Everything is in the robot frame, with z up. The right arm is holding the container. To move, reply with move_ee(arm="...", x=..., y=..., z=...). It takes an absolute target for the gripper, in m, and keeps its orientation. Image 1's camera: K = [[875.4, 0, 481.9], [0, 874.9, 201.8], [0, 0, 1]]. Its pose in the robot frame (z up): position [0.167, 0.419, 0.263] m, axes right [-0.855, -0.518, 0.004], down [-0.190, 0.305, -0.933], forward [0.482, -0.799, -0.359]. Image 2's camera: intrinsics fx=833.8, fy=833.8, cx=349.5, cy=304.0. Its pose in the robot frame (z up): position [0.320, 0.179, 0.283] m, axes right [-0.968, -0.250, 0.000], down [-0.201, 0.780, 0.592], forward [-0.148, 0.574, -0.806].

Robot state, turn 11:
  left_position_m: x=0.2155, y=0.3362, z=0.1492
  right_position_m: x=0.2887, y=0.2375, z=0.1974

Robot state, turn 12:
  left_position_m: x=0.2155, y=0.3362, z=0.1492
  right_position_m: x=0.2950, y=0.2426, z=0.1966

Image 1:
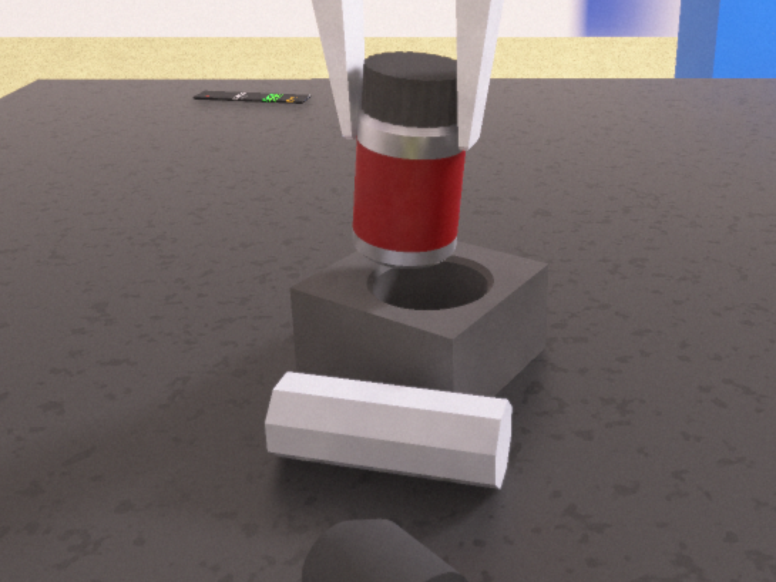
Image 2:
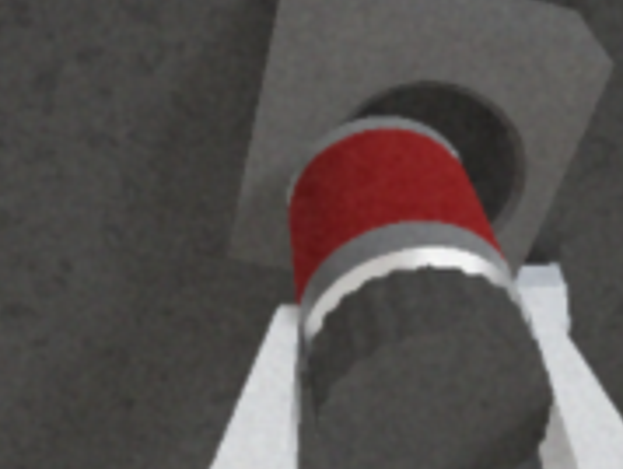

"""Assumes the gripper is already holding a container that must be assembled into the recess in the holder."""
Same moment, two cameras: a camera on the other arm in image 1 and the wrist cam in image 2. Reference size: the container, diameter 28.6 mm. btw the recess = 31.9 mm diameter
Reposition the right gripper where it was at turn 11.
move_ee(arm="right", x=0.2887, y=0.2375, z=0.1974)

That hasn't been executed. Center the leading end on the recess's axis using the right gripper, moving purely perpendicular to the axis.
move_ee(arm="right", x=0.2865, y=0.2422, z=0.1966)

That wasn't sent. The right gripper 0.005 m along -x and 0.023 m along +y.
move_ee(arm="right", x=0.2900, y=0.2656, z=0.1966)
